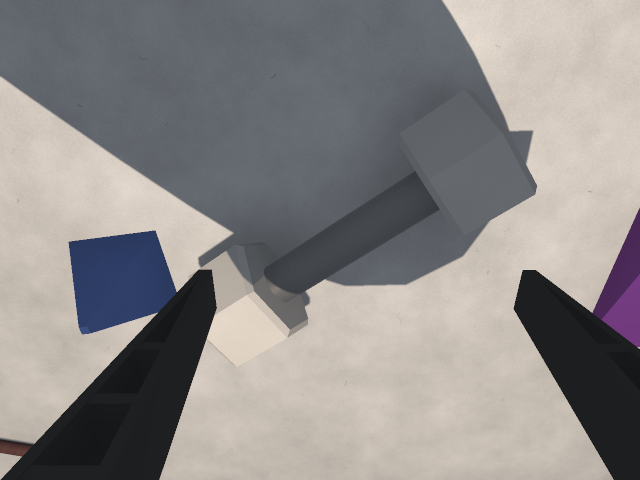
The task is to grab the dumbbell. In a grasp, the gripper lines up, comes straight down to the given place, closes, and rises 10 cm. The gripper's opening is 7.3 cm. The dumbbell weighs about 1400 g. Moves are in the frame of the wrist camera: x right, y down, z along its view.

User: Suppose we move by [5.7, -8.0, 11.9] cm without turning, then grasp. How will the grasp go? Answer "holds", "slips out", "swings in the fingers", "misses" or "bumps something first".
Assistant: slips out
